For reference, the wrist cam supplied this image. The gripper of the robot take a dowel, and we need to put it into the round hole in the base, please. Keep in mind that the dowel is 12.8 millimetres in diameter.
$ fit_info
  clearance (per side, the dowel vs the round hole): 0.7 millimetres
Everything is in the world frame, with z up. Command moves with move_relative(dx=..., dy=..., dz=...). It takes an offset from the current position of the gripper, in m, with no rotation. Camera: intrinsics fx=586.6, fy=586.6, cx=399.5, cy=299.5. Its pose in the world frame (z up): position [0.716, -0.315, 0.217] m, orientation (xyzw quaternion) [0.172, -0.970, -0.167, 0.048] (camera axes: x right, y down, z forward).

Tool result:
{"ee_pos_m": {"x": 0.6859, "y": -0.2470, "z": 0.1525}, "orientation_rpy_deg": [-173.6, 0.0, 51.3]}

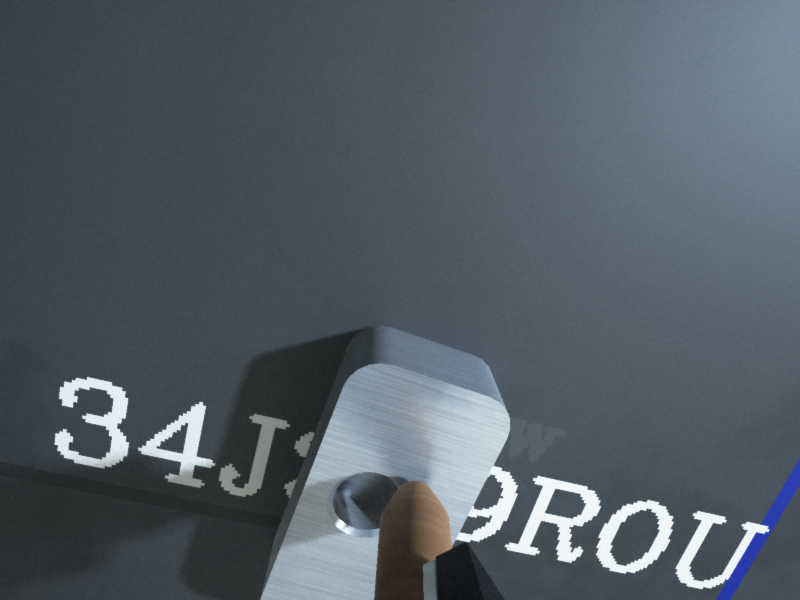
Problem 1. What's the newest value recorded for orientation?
[-173.6, 0.0, 51.3]

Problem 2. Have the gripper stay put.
move_relative(dx=0.0000, dy=0.0000, dz=0.0000)

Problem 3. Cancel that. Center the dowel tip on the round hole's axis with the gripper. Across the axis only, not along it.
move_relative(dx=0.0073, dy=0.0071, dz=0.0000)
